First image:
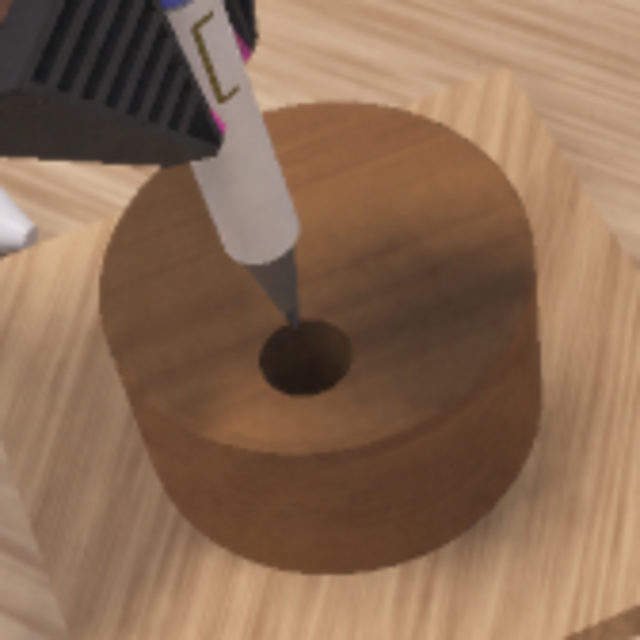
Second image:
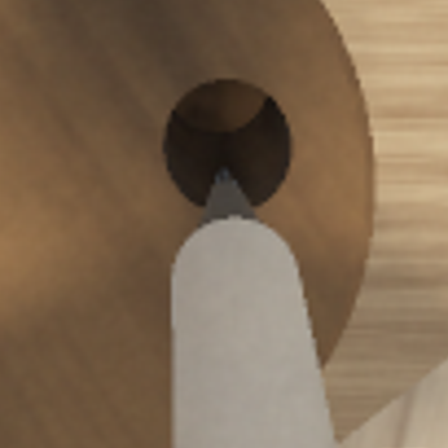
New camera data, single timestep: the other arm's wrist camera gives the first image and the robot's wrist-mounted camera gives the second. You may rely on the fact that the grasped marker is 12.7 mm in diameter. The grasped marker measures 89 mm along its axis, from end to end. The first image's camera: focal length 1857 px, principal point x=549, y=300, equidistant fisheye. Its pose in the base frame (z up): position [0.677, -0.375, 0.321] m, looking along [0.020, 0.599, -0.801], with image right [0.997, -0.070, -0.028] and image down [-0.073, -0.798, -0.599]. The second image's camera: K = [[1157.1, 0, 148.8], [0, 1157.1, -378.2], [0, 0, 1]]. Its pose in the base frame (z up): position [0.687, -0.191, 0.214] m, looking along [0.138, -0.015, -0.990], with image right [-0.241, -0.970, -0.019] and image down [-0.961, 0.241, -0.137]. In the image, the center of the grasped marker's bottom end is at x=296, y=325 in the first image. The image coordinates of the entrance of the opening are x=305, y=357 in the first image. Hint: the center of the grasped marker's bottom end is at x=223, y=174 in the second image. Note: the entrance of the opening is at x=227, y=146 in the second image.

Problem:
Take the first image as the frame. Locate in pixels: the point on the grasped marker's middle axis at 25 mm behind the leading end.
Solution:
x=260, y=232

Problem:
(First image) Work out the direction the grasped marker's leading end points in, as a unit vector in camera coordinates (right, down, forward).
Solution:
[0.12, 0.61, 0.79]

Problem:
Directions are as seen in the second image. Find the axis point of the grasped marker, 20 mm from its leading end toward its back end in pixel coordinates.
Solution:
x=232, y=258

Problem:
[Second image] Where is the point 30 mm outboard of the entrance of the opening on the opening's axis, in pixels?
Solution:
x=241, y=237

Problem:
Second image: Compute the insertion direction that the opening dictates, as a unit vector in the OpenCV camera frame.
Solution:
[0.02, 0.14, 0.99]

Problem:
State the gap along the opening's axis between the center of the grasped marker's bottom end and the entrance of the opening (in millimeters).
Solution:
8

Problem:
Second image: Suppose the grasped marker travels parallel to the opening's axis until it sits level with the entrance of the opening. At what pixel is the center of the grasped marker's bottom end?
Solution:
x=220, y=153

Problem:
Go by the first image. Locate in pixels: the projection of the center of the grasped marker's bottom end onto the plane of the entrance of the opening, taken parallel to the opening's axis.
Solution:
x=302, y=352

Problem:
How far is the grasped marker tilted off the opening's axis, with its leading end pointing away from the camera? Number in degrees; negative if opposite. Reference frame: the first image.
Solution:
-2

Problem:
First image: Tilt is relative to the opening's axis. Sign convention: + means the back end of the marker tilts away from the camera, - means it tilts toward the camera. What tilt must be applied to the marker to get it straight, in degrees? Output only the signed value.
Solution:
-2

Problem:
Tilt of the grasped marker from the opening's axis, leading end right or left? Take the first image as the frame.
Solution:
Right
